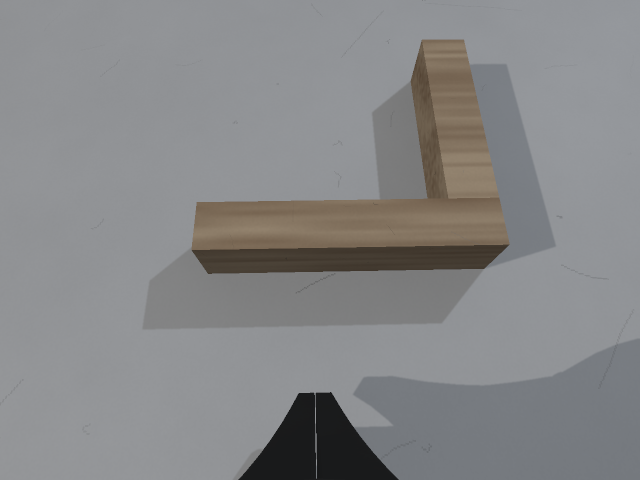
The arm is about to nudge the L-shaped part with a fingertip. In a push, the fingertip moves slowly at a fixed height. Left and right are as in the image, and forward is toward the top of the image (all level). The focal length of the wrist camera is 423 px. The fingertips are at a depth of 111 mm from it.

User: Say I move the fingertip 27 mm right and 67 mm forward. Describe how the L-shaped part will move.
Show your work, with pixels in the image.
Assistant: The push goes from [315, 399] to [397, 179].
In the image, it goes mostly up.
The center of mass is at [393, 189]. Projected to the push's height, it's at [394, 183].
The push's line passes through the center of mass.
Pushing up, through the center of mass, slides it with almost no turn.
Answer: It slides along with almost no turn.

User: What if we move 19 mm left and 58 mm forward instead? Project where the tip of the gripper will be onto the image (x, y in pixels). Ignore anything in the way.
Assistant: [256, 205]
